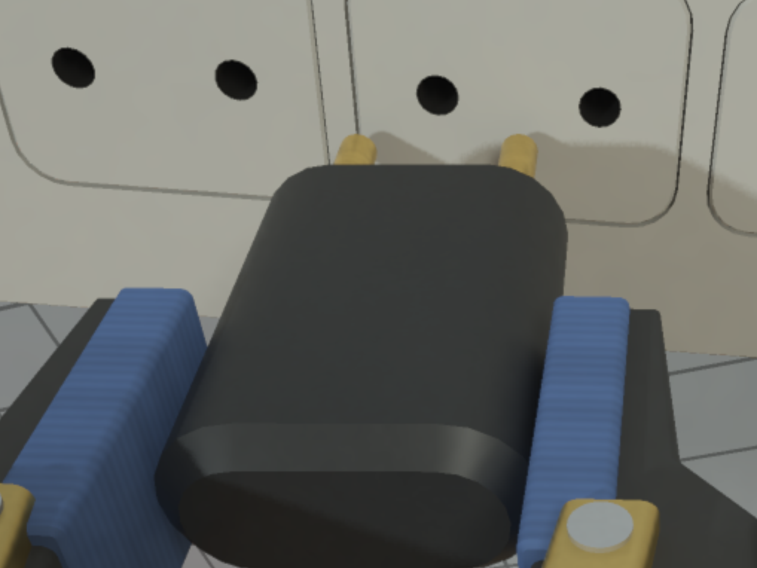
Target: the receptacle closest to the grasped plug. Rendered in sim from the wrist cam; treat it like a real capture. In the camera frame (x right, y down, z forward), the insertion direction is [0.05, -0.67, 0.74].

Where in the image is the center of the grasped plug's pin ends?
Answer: [439, 149]

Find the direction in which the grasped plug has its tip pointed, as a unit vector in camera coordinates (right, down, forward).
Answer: [0.01, -0.68, 0.74]

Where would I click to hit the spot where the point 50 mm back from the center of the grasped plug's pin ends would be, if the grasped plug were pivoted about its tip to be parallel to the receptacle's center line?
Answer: [352, 416]

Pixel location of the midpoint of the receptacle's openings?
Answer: [518, 101]

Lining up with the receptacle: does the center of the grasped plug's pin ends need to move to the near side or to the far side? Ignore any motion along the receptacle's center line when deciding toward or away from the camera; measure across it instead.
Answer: Near side

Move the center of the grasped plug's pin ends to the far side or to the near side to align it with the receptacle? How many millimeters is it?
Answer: Near side, 8 mm

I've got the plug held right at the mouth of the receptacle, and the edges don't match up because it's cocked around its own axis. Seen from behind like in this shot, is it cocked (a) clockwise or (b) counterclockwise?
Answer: b

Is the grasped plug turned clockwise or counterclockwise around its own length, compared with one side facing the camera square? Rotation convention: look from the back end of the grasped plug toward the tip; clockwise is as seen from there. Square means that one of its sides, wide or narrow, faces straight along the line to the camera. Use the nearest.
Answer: Counterclockwise

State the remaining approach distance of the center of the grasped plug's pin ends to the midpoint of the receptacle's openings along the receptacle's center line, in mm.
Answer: 3 mm

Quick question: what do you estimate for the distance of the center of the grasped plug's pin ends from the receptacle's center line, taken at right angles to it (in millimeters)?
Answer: 11 mm
